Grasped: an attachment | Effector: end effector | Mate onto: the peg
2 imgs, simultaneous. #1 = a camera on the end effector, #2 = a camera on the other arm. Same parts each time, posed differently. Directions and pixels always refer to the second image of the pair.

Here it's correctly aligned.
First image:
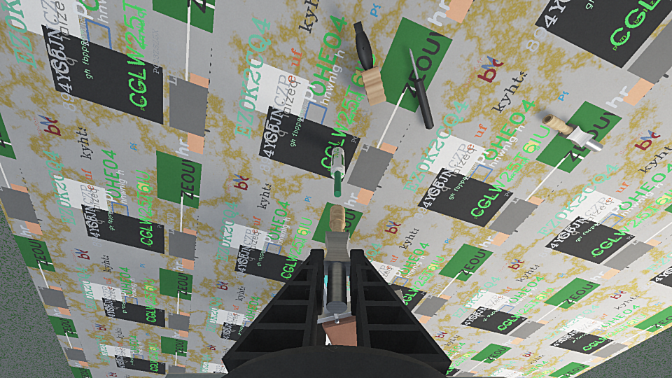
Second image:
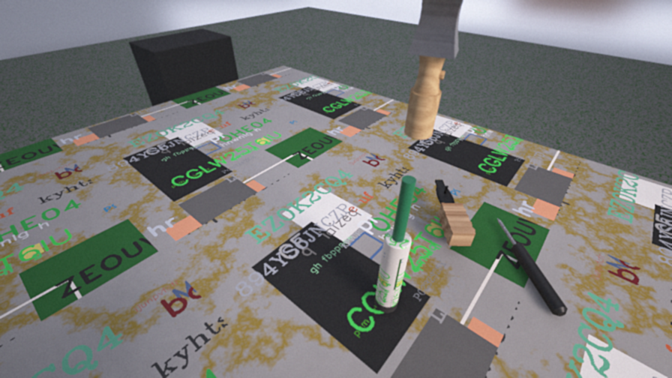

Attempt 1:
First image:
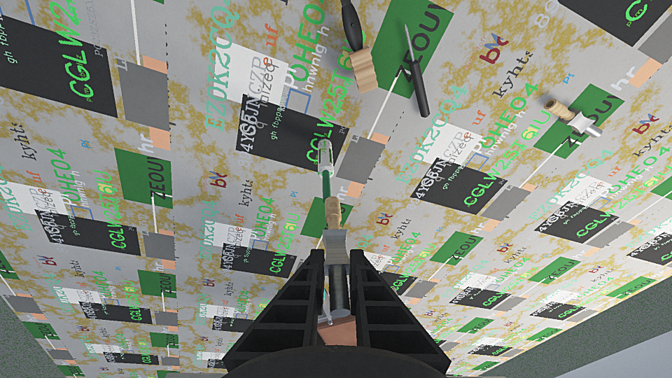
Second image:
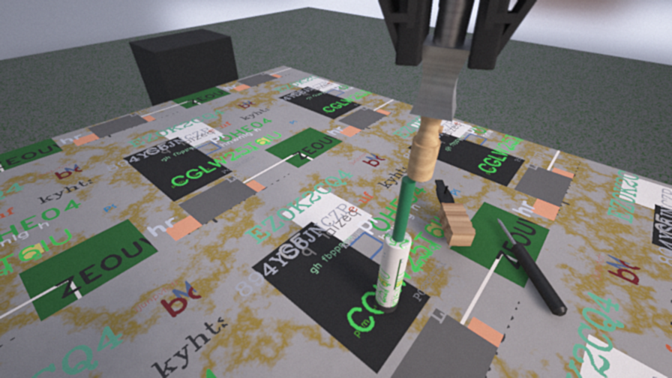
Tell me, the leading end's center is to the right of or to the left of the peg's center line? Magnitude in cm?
0.37 cm right
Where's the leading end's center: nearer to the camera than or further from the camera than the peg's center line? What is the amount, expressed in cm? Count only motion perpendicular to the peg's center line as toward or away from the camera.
0.12 cm further
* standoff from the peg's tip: 0.29 cm

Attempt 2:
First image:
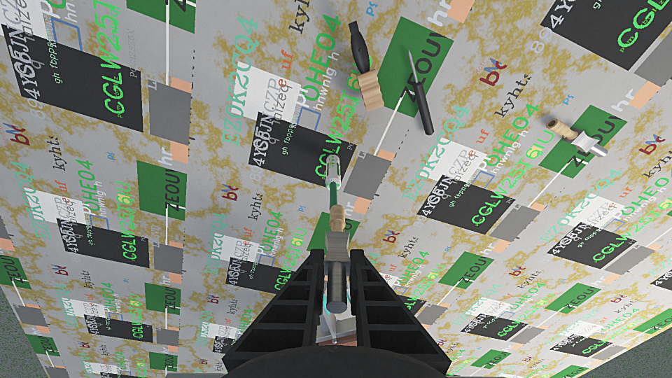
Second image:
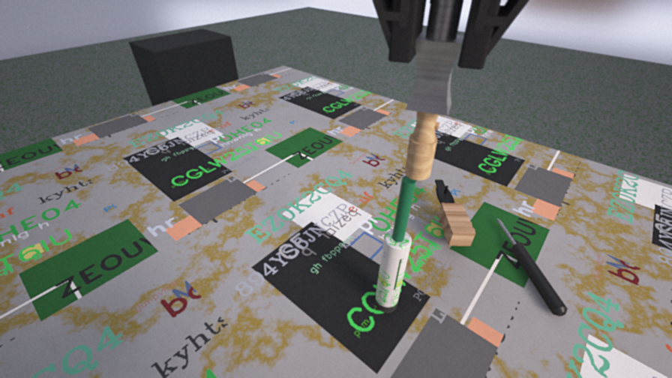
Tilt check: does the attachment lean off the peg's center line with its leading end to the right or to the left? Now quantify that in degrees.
2 degrees right
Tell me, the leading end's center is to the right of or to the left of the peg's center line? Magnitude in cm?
0.28 cm right
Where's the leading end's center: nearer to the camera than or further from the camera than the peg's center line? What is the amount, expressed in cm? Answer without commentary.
0.11 cm further
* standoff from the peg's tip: 0.31 cm

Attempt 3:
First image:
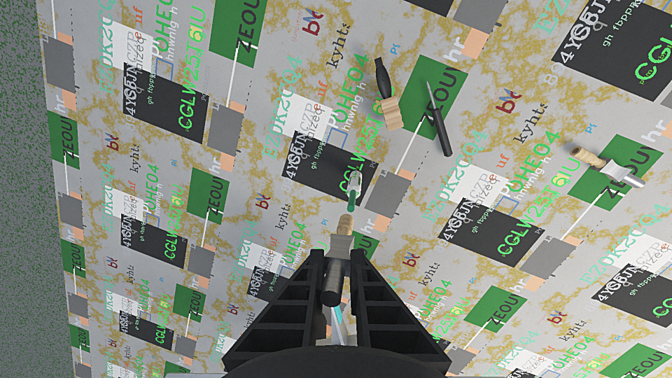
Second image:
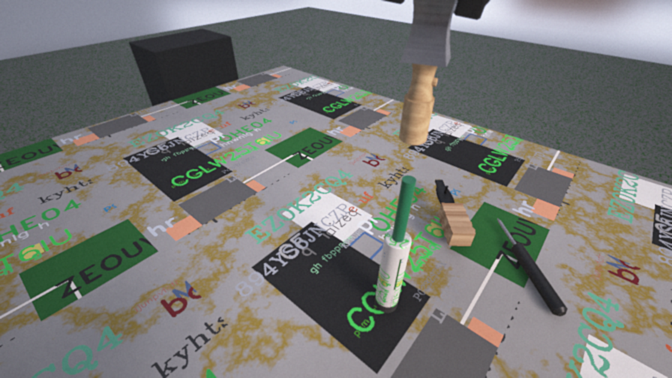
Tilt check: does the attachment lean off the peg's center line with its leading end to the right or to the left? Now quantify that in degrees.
1 degree right
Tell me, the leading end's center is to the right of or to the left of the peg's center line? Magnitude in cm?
0.17 cm left
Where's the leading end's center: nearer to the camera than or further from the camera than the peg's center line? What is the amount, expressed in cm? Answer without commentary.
0.01 cm further
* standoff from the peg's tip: 1.97 cm

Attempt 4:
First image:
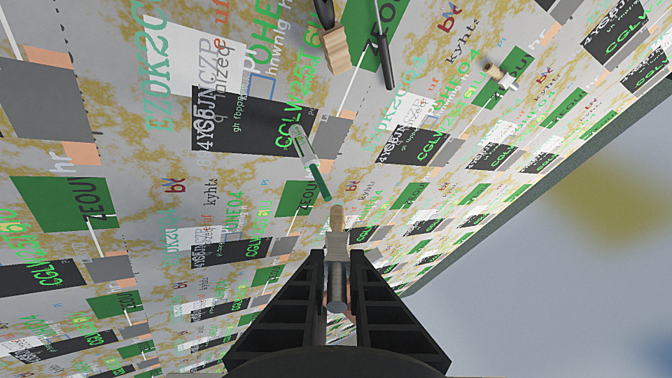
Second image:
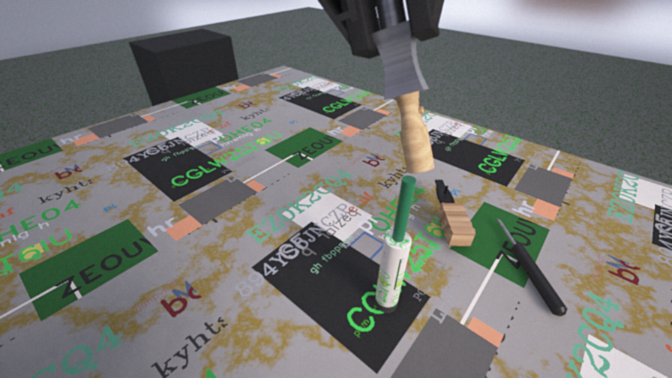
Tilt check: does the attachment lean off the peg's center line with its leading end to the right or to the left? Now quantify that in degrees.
21 degrees right
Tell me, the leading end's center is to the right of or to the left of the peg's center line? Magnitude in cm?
0.38 cm right
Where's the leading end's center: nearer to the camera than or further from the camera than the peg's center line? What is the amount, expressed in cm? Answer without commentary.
0.46 cm nearer
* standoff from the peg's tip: 0.89 cm
